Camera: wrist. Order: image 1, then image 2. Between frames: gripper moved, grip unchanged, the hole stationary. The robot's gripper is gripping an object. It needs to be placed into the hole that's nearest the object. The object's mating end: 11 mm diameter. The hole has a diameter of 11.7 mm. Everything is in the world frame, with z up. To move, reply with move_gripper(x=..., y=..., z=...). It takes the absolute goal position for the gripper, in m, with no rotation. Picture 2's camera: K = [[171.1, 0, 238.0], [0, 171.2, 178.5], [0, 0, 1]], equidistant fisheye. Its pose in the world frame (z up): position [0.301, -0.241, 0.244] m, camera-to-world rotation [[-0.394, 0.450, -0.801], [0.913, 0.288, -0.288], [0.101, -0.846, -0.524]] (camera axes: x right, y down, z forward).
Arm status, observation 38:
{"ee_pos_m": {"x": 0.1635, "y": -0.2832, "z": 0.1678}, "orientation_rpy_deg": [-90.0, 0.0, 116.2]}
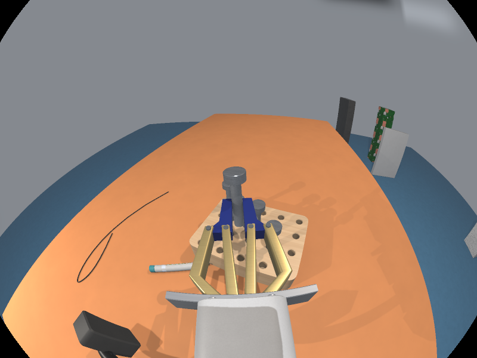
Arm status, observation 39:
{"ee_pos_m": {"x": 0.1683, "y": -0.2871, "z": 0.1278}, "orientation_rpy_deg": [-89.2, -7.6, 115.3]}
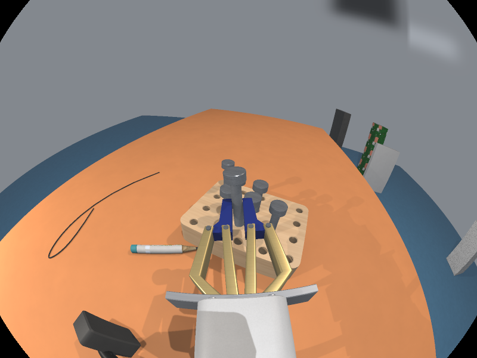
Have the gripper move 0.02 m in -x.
move_gripper(x=0.1483, y=-0.2871, z=0.1278)
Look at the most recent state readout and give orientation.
[-89.2, -7.6, 115.3]
